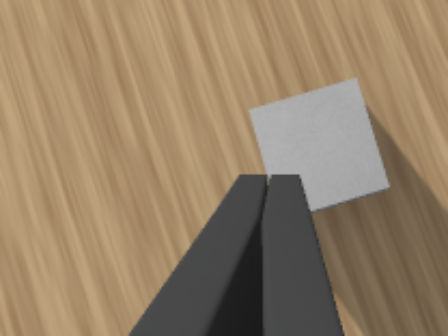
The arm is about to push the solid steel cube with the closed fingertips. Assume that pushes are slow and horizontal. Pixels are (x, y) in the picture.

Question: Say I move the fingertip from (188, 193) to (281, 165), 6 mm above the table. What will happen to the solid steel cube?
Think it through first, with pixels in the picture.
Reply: In the picture, it goes mostly right.
The center of mass is at (319, 151).
The push's line passes through the center of mass.
Pushing right, through the center of mass, slides it with almost no turn.
Answer: It slides along with almost no turn.
